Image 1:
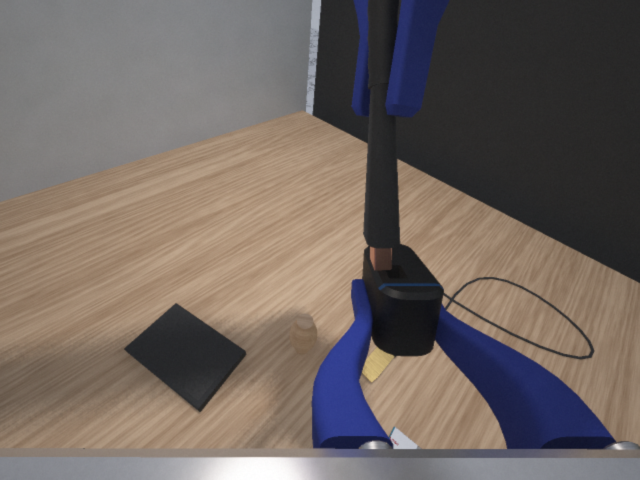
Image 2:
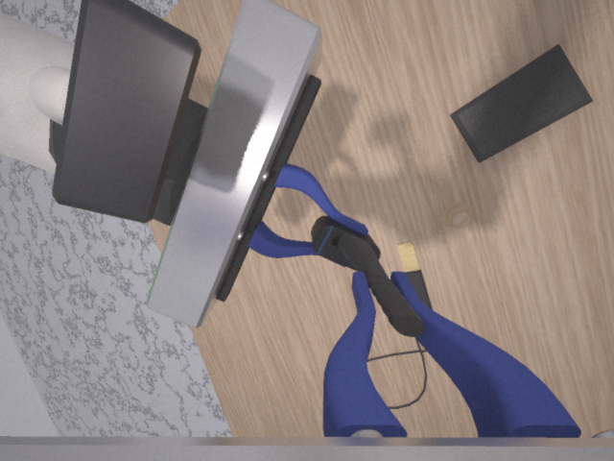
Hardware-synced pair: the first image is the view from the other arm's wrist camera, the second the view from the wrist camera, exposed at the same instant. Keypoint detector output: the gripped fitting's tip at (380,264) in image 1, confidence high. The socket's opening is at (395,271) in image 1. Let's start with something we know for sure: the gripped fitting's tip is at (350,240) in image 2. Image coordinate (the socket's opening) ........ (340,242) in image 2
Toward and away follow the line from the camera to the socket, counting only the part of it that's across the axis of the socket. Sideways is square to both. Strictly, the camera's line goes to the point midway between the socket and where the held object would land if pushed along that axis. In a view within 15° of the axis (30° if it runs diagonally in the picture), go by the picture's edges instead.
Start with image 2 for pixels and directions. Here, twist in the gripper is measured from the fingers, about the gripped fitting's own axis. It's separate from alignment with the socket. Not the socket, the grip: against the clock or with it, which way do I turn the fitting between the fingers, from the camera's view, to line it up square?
against

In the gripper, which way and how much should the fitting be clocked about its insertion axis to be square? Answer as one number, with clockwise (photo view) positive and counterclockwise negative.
-27°

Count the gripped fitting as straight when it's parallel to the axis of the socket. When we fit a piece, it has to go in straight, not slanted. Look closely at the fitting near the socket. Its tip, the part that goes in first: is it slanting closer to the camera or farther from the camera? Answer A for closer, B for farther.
B

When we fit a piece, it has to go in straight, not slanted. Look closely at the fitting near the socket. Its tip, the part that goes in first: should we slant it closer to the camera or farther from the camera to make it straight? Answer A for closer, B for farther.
A

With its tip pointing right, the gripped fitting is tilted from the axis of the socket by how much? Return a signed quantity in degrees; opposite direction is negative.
-3

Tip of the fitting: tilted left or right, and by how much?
Left by 3°

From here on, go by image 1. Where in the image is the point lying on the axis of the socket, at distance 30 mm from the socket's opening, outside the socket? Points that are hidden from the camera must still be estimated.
(406,165)

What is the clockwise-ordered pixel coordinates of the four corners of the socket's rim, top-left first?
(382,264), (400,264), (408,278), (389,278)

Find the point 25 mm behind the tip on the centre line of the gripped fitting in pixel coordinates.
(381,181)

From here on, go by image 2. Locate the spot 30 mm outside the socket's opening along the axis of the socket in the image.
(351,271)

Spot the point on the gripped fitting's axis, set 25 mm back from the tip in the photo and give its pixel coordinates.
(363,259)

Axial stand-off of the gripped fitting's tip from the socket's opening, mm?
0.3 mm

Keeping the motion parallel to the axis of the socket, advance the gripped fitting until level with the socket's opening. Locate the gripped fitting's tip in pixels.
(350,240)

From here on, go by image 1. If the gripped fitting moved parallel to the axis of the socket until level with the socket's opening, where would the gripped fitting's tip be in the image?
(380,265)
